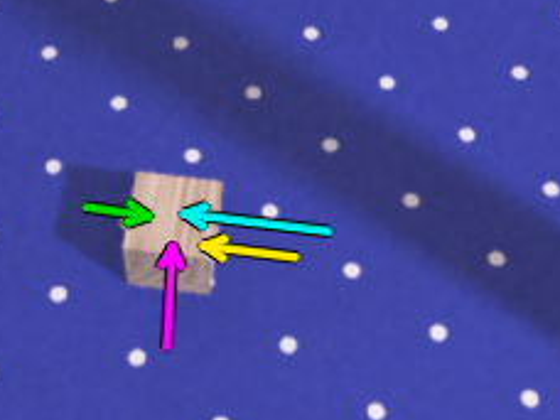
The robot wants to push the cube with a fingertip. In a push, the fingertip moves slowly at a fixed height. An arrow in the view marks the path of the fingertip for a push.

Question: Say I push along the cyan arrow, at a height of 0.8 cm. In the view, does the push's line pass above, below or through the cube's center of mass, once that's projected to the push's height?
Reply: Above it

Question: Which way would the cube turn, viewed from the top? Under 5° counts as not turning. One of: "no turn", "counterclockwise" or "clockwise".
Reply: counterclockwise
